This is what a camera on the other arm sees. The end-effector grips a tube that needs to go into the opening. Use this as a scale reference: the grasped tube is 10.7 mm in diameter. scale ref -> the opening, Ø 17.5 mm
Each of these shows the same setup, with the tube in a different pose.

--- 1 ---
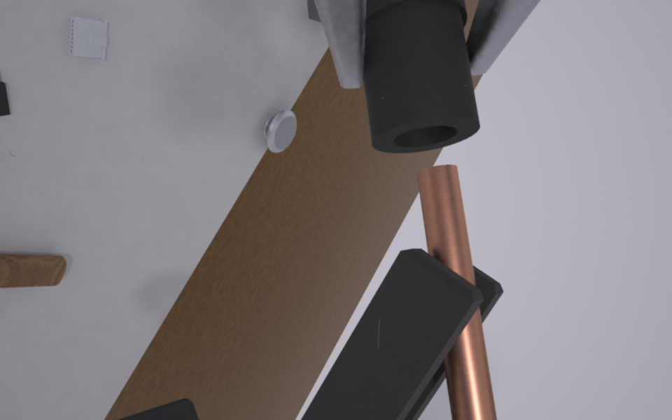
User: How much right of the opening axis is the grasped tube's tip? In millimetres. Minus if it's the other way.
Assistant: 1.8
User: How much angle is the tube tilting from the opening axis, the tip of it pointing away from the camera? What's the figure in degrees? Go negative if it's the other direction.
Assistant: 0
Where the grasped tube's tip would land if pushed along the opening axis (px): (431, 135)
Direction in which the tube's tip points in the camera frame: [-0.11, -0.98, 0.15]

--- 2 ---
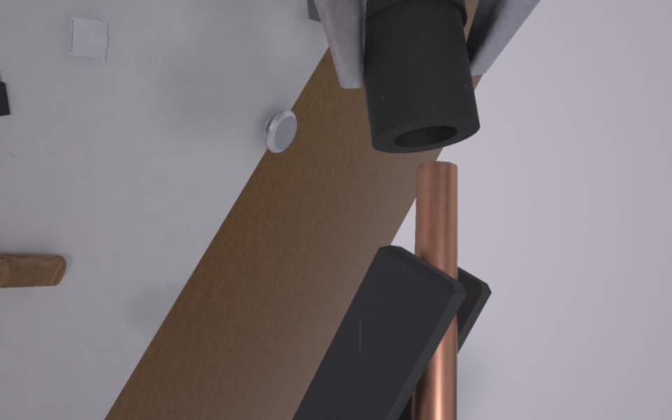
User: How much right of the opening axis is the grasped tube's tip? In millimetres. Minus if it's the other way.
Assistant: 2.0
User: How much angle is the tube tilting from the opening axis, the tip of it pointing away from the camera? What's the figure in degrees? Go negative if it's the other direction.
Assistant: 6
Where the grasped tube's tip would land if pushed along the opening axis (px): (432, 135)
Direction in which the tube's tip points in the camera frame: [0.06, -0.98, 0.21]

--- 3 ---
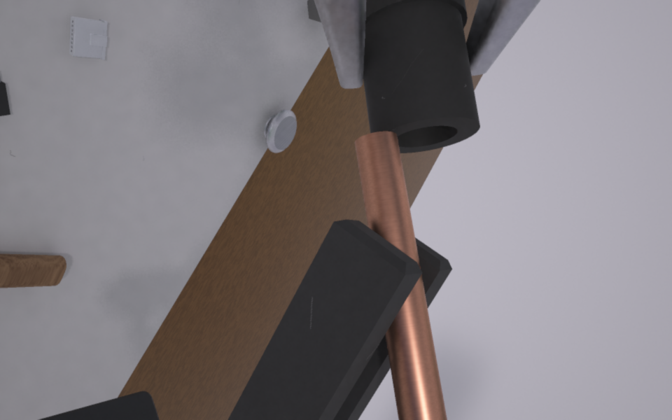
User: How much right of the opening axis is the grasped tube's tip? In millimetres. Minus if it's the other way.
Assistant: -12.6
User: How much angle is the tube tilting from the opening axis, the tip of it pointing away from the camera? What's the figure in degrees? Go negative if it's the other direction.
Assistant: 0
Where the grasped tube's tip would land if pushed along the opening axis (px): (374, 131)
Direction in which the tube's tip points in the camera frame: [-0.14, -0.98, 0.17]

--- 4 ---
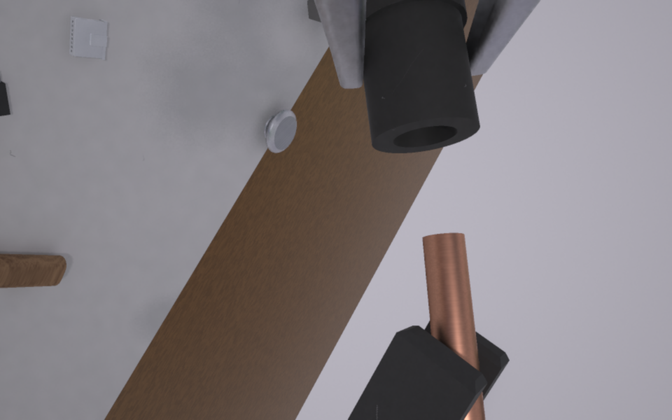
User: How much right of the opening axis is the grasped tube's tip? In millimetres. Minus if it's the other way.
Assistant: 0.8
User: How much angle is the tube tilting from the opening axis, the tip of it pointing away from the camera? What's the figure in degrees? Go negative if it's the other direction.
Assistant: 4
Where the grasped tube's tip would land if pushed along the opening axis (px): (427, 134)
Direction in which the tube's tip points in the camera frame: [-0.05, -0.98, 0.21]

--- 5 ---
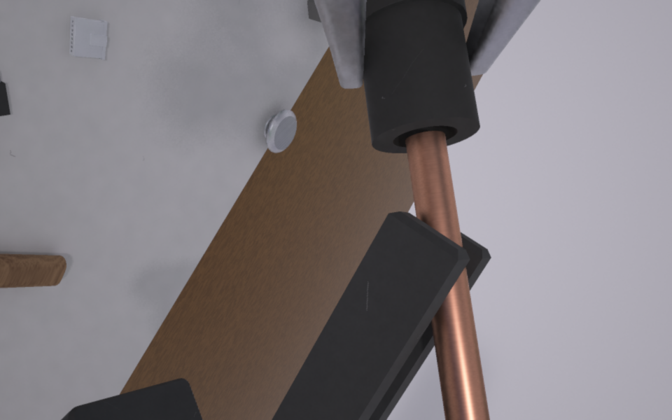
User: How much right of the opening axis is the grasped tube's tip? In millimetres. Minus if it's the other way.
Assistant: 0.0
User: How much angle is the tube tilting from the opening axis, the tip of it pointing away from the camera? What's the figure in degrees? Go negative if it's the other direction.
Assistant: 0
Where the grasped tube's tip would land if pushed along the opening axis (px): (424, 137)
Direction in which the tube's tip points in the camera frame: [-0.11, -0.98, 0.16]

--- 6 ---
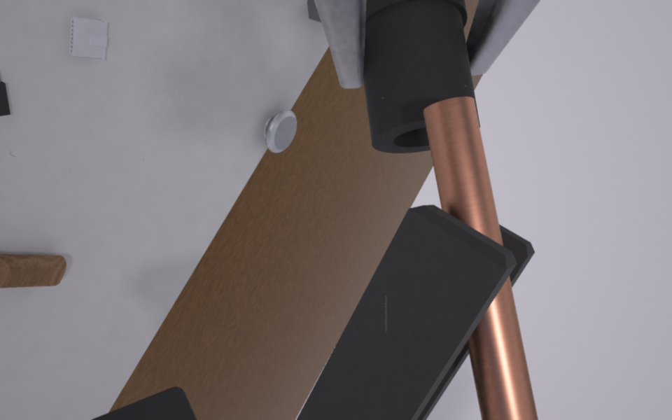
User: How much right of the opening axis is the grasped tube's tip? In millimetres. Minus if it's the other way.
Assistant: 6.4
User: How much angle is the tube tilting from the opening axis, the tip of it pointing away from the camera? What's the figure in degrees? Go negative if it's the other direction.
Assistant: -5
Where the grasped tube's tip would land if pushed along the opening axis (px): (446, 98)
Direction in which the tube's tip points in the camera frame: [-0.17, -0.98, 0.08]

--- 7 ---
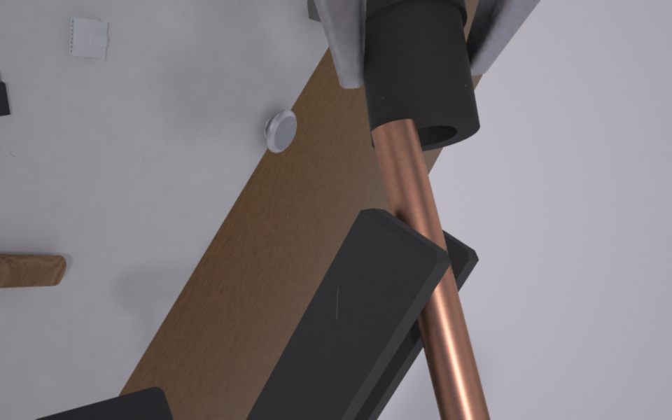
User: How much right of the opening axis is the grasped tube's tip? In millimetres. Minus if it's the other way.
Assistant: -7.6
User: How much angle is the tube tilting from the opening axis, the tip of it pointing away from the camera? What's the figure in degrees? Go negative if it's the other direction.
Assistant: -4
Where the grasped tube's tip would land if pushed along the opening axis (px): (392, 124)
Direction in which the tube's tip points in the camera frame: [-0.22, -0.97, 0.11]

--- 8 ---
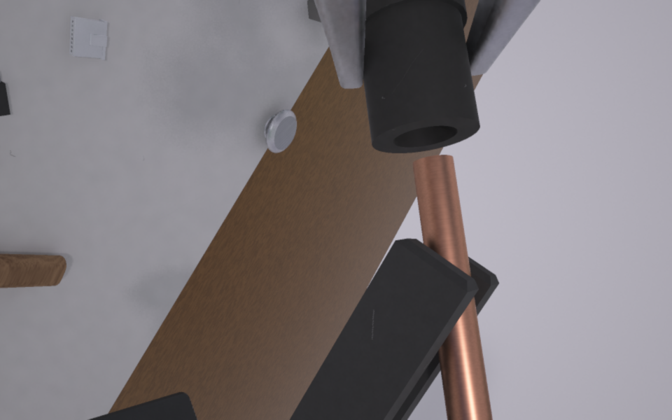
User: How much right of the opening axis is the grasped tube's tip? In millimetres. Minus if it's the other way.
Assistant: 1.1
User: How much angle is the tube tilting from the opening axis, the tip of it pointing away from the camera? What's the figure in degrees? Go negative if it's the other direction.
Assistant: 0
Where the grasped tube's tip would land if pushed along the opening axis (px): (428, 134)
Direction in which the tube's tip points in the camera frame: [-0.11, -0.98, 0.15]
